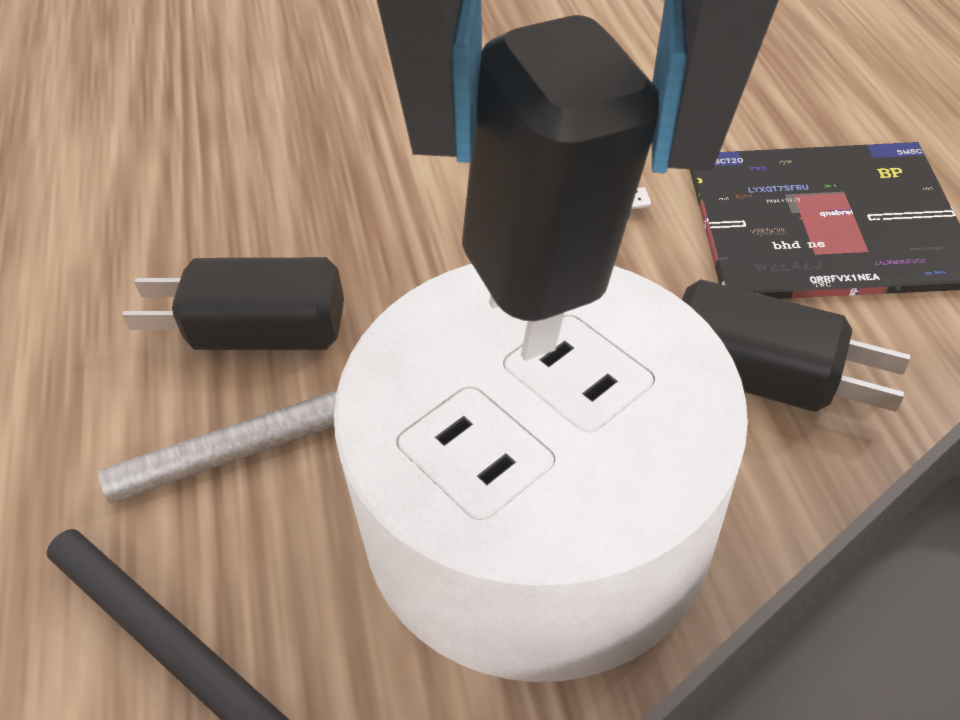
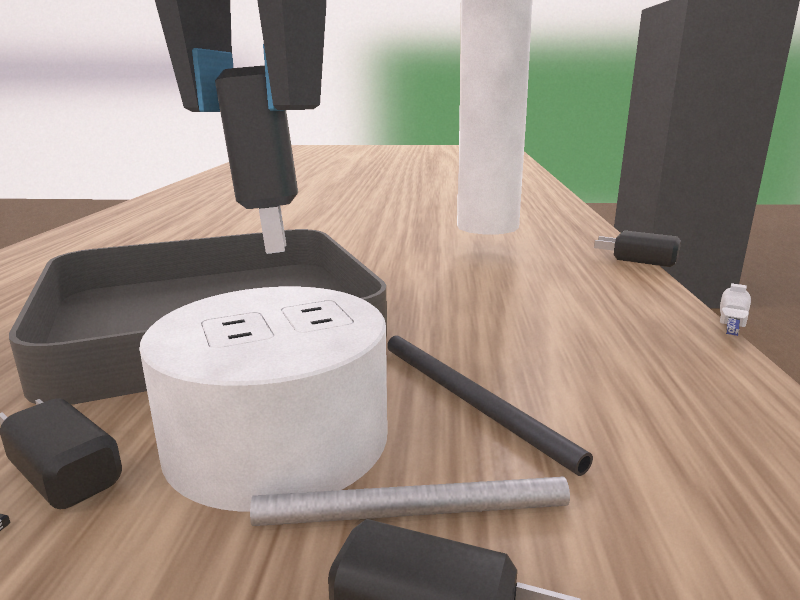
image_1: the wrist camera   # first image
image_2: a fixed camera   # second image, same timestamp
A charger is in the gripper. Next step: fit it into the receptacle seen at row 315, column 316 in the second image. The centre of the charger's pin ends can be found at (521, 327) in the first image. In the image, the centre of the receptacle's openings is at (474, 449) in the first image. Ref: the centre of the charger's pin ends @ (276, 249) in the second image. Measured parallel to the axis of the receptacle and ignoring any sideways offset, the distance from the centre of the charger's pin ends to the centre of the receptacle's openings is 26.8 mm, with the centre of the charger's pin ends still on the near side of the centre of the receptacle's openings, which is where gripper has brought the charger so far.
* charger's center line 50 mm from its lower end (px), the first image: (564, 111)
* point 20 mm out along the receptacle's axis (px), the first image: (469, 387)
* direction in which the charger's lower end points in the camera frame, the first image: [-0.09, 0.58, 0.81]
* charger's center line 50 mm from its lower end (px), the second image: (252, 99)
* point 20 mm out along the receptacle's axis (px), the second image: (313, 264)
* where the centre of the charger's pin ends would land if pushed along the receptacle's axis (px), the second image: (282, 320)
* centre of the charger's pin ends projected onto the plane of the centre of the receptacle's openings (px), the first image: (522, 415)
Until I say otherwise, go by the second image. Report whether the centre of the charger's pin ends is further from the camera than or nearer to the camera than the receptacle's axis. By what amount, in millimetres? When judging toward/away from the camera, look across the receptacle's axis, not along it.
nearer, 3 mm
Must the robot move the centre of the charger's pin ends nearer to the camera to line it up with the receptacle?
no
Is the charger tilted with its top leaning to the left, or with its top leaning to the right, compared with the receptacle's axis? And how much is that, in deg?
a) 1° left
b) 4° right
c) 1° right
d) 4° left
d
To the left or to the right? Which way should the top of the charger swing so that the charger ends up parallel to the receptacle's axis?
right
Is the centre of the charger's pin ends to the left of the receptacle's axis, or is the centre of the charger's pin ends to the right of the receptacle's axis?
left
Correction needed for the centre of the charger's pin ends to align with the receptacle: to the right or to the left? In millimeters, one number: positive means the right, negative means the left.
12
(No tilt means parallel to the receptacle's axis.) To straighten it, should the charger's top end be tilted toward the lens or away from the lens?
Toward the lens, 7 degrees.
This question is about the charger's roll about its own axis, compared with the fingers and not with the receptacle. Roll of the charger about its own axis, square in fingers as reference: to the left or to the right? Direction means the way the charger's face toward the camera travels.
right
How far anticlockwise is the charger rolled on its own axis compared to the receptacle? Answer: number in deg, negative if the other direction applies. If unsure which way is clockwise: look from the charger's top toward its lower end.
-16
